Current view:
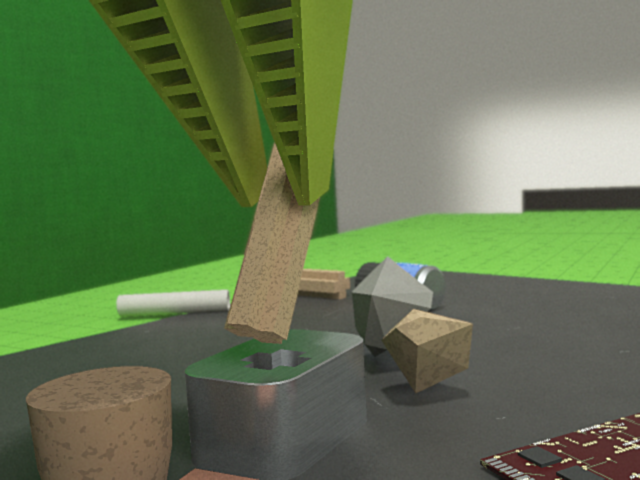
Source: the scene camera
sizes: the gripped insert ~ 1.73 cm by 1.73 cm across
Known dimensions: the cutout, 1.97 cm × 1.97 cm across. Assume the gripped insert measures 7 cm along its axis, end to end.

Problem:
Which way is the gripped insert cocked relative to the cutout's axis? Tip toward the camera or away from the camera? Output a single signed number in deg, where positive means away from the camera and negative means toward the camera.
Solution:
-27
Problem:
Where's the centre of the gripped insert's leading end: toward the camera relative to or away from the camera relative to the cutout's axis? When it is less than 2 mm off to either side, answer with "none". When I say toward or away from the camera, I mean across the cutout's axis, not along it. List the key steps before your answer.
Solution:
Tip at (255, 333), cutout at (275, 359)
Gap along the axis ≈ 10.3 mm
Pushed straight in, it lands at (257, 369)
Its miss has a component of 8.4 px toward the camera
Scale that way ≈ 0.97 px/mm
Offset = 8.4 / 0.97 = 8.7 mm
So: Toward
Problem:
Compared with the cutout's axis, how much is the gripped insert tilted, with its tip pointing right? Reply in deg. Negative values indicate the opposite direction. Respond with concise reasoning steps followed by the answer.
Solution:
Tip at (255, 333)
30 mm back along its center line: (279, 238)
If it were straight, that would be at (248, 228)
The difference has a component of 30.9 px right
At about 3.47 px/mm, that's 30.9 / 3.47 = 8.9 mm
Its top leans asin(8.9 / 30) = 17° that way, so its tip points left
So: -17
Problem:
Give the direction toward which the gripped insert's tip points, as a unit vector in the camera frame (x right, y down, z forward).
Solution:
[-0.21, 0.91, -0.37]
